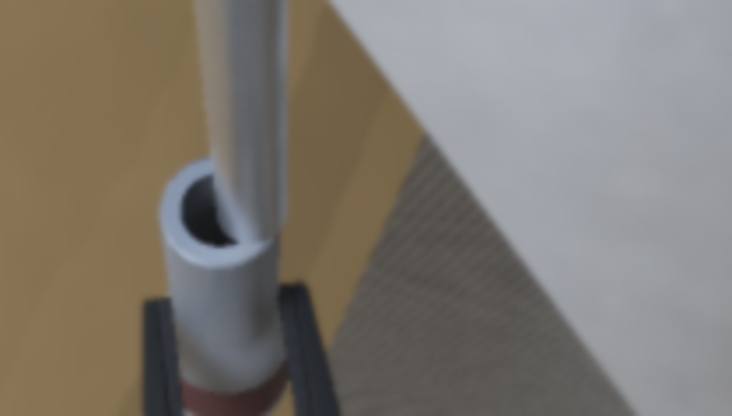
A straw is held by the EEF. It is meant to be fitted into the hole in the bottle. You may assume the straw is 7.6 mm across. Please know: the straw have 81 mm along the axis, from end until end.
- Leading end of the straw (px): [251, 211]
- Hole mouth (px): [220, 209]
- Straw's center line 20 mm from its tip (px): [248, 138]
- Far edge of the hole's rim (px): [219, 172]
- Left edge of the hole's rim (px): [179, 210]
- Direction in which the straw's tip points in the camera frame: [0.05, 0.54, 0.84]
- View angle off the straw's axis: 21 degrees
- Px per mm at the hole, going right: 9.3
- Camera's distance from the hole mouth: 17.5 cm
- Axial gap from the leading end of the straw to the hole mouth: 0.5 mm
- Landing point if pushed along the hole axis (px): [251, 212]
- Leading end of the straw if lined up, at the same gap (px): [220, 208]

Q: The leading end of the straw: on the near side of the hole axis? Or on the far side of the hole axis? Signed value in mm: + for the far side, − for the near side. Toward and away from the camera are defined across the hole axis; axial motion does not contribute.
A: -0.4

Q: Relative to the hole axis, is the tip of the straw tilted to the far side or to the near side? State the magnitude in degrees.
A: 1 degree to the far side

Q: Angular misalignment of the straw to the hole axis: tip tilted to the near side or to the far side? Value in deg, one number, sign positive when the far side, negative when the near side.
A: 1

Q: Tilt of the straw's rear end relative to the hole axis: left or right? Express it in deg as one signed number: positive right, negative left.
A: -1
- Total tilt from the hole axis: 1 degree
